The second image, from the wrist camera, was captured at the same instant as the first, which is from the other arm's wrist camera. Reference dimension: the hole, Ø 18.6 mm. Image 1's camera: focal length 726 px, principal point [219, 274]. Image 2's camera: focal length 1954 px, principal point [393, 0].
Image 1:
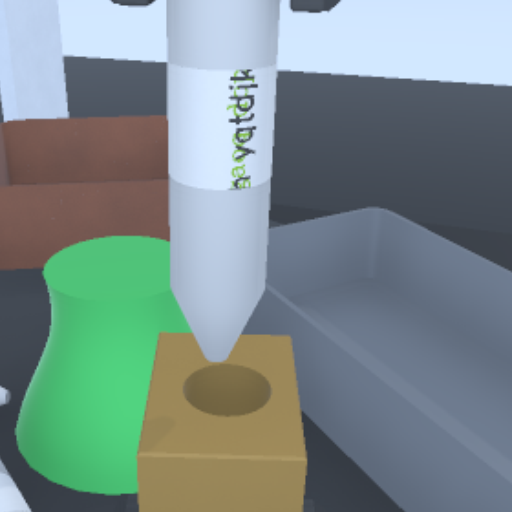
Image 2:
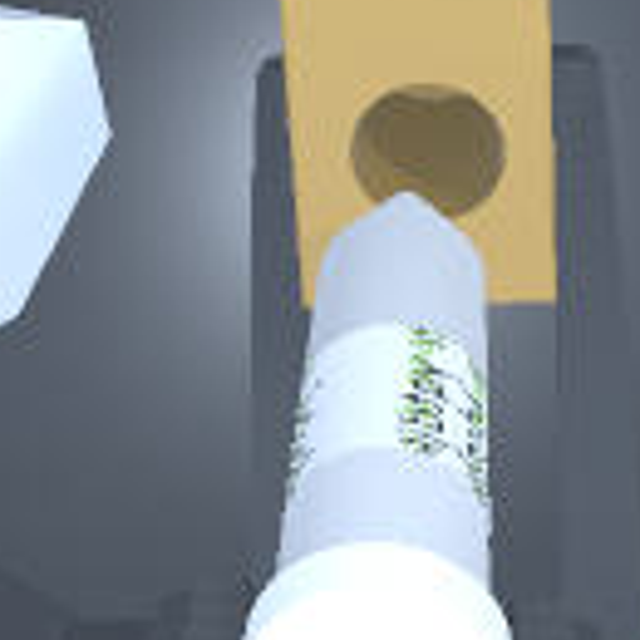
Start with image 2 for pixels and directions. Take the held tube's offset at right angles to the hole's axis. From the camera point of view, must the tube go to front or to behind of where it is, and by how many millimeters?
To front, 2 mm
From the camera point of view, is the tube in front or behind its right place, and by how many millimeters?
Behind, 2 mm
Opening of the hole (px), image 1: [227, 388]
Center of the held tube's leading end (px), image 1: [216, 356]
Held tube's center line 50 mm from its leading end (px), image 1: [221, 108]
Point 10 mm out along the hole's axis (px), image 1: [228, 348]
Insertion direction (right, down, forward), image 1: [-0.02, 0.89, 0.45]
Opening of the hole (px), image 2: [427, 154]
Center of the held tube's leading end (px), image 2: [406, 209]
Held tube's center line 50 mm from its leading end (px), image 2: [389, 475]
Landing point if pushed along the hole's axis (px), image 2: [409, 171]
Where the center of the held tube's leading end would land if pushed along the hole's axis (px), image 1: [215, 394]
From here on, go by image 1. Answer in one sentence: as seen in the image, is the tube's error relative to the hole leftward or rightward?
Its error is leftward.
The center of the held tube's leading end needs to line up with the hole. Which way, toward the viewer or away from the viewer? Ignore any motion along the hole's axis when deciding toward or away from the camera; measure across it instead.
Away
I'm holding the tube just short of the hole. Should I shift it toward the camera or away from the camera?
I should shift it away from the camera.
